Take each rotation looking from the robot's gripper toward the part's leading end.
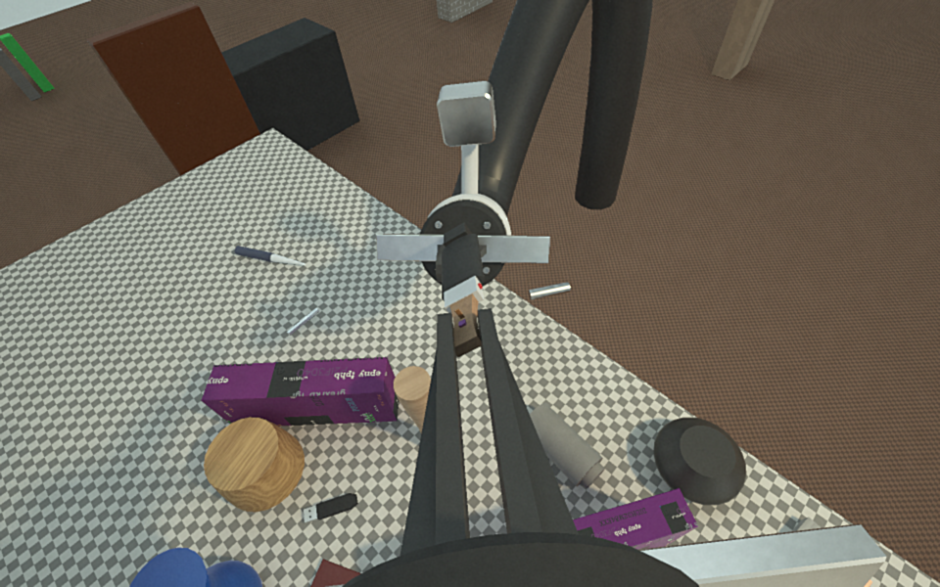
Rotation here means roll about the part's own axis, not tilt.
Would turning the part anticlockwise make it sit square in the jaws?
no
